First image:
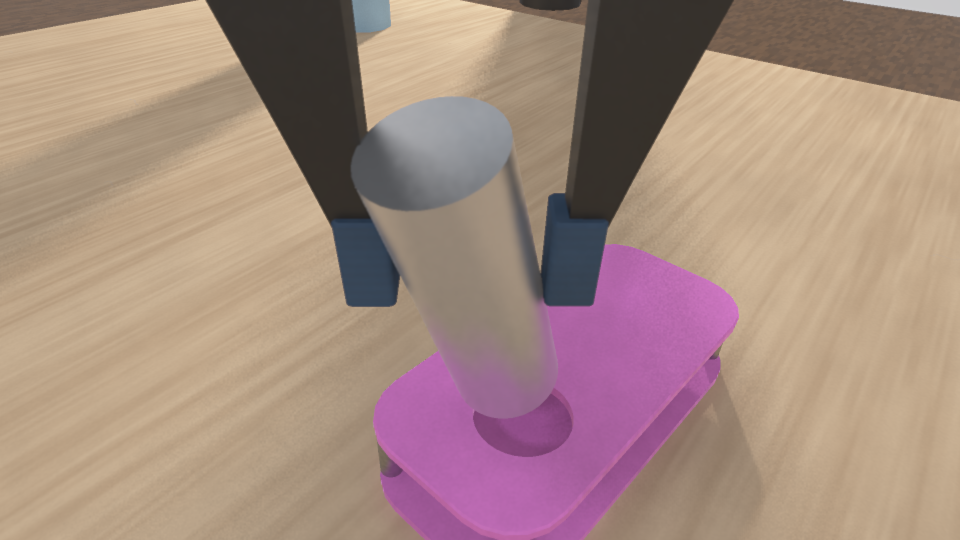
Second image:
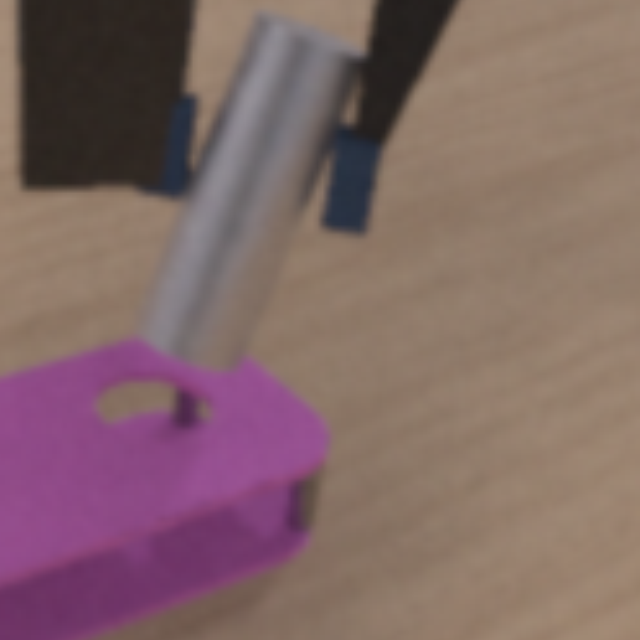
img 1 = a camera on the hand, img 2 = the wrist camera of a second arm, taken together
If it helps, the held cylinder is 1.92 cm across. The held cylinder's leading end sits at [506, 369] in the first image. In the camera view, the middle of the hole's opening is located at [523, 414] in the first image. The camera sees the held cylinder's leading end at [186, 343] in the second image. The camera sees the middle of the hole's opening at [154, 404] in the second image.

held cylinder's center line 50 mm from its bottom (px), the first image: [439, 175]
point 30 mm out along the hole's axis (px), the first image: [533, 296]
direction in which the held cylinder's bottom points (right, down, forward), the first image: [0.20, 0.60, 0.78]
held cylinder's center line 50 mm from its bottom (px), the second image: [302, 58]
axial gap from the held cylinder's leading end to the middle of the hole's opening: 12.8 mm
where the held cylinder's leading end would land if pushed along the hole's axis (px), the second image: [178, 408]
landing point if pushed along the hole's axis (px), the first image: [503, 415]
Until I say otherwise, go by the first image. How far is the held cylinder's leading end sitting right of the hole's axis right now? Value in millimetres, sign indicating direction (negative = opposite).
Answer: -3.9
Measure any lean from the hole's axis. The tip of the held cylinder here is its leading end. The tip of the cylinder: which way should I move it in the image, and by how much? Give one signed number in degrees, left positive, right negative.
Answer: 10.6°
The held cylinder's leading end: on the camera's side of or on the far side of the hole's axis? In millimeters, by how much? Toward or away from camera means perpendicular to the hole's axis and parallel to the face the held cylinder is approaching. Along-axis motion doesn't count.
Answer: camera's side, 0.7 mm
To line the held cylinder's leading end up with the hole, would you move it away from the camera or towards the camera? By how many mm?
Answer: away, 0.7 mm
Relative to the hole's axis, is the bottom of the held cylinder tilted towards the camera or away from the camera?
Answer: away
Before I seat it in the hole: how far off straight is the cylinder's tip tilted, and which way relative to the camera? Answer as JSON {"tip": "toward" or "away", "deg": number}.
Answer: {"tip": "away", "deg": 17.5}
